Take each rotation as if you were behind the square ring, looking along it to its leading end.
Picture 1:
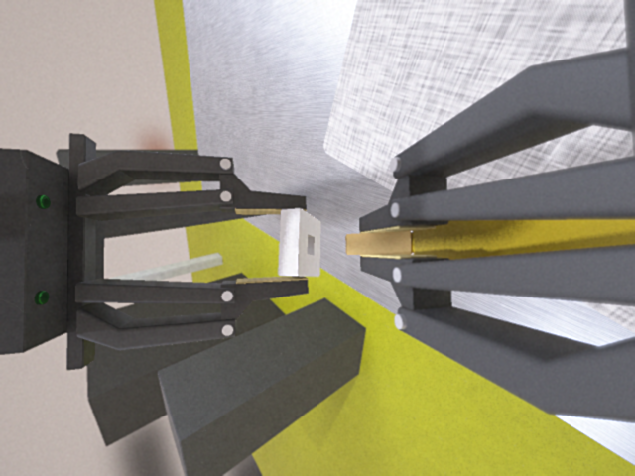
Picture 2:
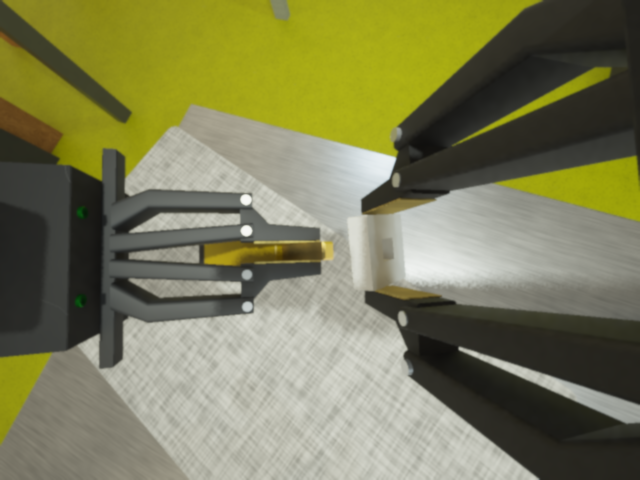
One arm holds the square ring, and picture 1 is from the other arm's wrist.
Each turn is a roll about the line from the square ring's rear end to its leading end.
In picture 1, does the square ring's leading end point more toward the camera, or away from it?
toward
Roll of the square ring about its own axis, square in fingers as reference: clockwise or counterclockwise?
counterclockwise
